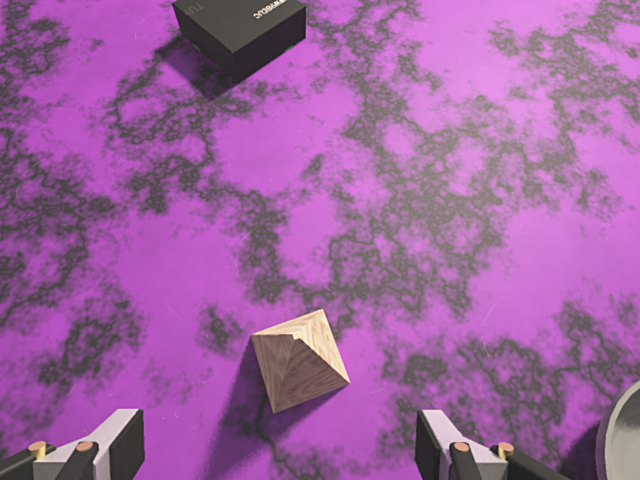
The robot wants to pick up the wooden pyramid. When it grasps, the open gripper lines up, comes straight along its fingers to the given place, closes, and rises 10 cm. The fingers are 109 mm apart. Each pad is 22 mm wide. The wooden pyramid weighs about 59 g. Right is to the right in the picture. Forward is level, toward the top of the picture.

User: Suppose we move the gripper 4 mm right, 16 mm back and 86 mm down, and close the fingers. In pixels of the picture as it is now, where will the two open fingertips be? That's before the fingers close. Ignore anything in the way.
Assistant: (203, 457) and (388, 457)

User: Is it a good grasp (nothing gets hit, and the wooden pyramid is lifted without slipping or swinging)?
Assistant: No

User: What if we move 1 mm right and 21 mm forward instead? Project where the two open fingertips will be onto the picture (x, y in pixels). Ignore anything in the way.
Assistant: (156, 378) and (413, 380)

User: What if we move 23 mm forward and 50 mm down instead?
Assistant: (187, 381) and (388, 382)
